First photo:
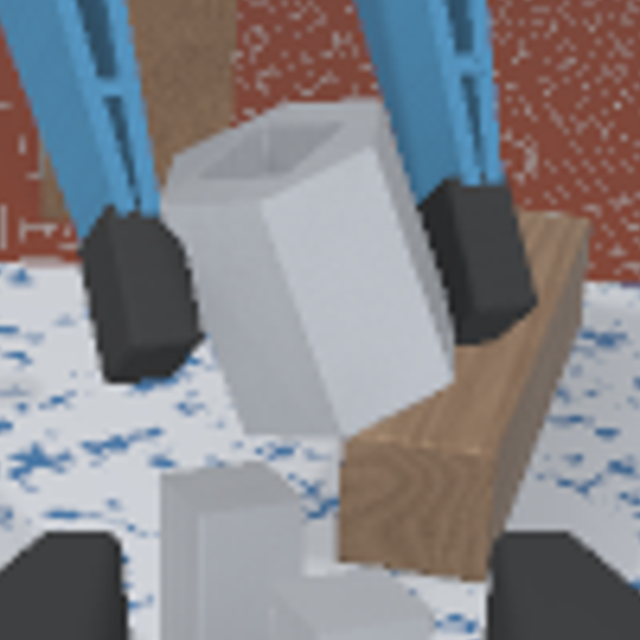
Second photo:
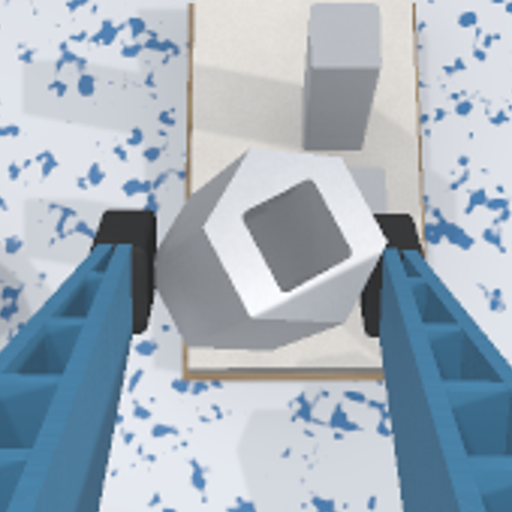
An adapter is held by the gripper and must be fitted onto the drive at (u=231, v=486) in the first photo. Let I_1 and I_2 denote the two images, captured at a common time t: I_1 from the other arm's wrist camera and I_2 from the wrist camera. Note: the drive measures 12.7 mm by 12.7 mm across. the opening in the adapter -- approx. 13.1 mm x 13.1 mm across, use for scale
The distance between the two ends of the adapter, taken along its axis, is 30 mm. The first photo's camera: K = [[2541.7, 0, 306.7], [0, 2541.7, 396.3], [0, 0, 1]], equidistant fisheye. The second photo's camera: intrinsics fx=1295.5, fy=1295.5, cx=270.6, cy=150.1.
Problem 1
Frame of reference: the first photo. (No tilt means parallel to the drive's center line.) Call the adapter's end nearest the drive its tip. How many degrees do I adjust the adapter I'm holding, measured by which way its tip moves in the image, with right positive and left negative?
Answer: -19°
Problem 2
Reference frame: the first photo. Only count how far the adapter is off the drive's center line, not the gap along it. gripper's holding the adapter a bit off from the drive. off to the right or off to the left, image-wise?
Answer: to the right
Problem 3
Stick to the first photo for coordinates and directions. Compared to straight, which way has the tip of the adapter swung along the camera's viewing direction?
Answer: Away from the camera
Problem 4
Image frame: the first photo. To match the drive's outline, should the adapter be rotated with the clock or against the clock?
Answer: with
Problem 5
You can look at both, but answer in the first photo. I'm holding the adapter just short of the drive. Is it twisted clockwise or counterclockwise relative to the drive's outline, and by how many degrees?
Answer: Counterclockwise, 31 degrees.
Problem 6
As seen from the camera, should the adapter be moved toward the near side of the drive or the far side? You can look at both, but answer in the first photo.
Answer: near
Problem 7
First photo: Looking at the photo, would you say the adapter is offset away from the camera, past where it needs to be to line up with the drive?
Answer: Yes
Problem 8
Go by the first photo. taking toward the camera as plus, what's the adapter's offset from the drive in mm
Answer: -21 mm
